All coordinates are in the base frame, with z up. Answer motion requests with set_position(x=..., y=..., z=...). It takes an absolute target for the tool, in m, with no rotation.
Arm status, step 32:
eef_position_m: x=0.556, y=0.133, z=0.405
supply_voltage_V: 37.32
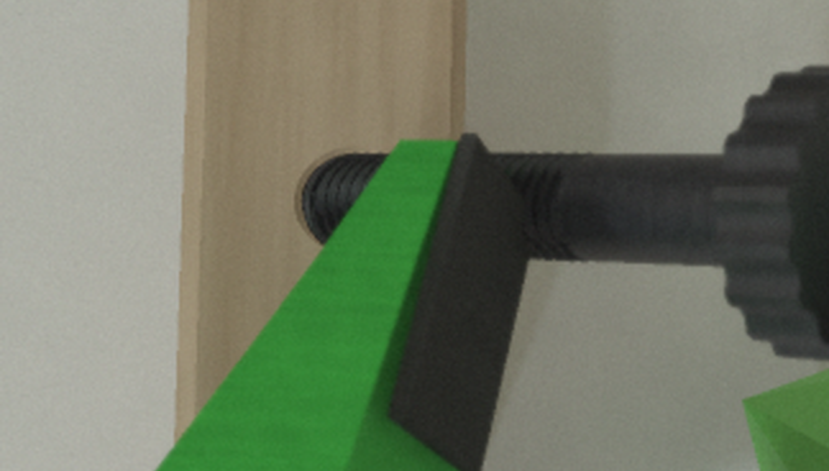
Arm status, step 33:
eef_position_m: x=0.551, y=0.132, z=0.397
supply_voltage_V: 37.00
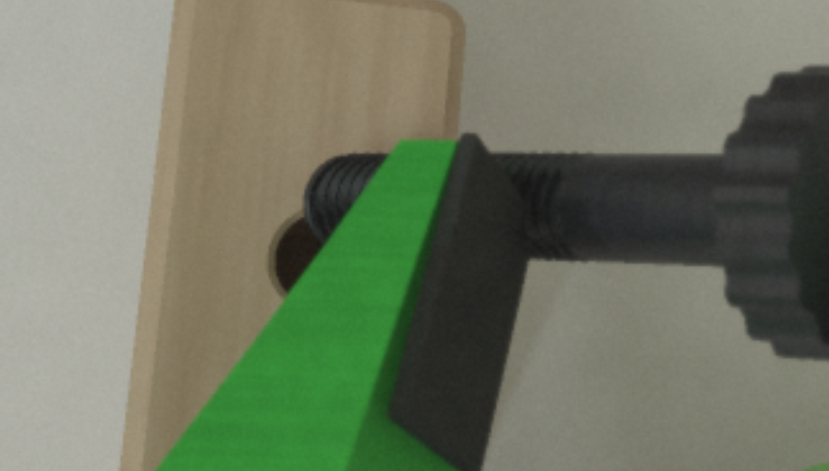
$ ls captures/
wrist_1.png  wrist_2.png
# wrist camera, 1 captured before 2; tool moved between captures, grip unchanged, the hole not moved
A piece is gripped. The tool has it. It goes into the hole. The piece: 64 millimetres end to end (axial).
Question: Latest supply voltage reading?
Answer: 37.00 V
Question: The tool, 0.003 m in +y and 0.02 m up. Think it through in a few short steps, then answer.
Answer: Now at x=0.551, y=0.132, z=0.397
Move by x=0.000, y=0.003, z=0.020
x: 0.551 + 0.000 = 0.551
y: 0.132 + 0.003 = 0.135
z: 0.397 + 0.020 = 0.417
=> set_position(x=0.551, y=0.135, z=0.417)
